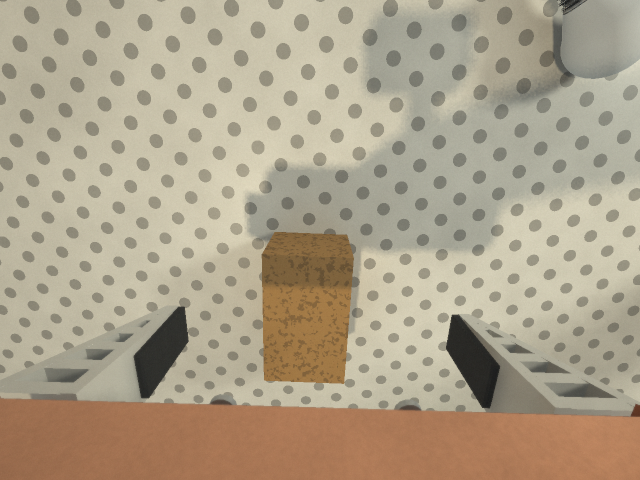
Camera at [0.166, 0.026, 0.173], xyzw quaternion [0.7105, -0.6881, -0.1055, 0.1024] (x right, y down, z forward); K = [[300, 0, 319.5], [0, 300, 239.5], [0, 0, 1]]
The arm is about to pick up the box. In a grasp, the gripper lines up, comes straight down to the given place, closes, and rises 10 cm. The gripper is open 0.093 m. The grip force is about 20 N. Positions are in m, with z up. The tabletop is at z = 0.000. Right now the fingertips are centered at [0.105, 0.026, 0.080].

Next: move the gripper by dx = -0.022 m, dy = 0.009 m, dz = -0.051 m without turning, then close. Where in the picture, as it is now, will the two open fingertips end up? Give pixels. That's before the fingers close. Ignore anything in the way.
[215, 306] and [387, 311]

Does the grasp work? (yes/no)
yes
